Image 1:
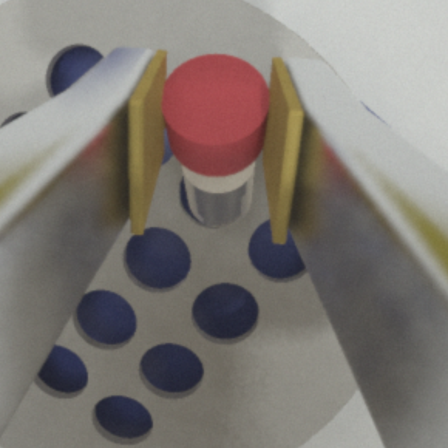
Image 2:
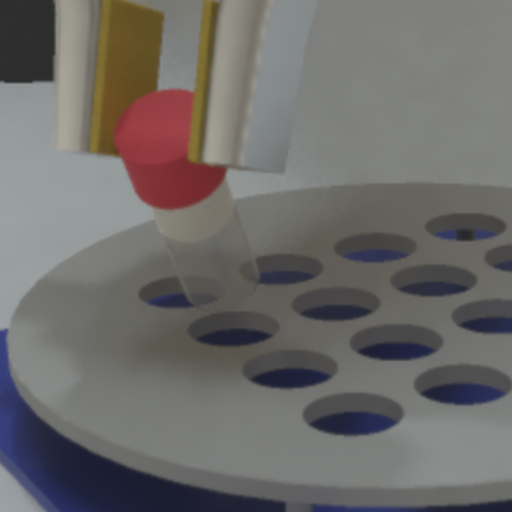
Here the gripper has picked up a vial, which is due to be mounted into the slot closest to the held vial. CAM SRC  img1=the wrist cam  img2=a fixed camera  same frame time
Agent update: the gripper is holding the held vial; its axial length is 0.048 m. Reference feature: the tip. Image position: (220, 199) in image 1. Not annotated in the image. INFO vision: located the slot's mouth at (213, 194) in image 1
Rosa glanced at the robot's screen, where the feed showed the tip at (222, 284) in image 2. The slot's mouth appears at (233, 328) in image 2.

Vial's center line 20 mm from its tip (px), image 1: (218, 166)
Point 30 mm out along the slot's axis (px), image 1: (209, 212)
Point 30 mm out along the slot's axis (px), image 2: (226, 194)
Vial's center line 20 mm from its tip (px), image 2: (199, 223)
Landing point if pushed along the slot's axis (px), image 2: (225, 327)
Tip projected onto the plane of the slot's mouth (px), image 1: (220, 194)

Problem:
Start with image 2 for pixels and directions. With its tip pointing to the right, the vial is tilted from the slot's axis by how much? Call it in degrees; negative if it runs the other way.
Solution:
12

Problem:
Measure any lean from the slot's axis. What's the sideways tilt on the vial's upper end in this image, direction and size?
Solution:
Left, 12°

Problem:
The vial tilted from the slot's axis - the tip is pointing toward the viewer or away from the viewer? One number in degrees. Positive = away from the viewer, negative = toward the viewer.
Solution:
28

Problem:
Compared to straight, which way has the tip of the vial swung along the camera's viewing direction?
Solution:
Away from the camera

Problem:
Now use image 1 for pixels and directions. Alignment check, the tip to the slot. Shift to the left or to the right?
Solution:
Left

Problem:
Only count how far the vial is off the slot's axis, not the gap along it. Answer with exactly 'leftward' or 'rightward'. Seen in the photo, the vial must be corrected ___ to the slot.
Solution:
leftward

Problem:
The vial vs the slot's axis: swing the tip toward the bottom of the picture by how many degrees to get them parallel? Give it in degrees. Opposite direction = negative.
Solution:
-30

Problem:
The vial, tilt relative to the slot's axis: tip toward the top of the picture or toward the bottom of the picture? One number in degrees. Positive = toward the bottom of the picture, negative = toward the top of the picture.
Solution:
30
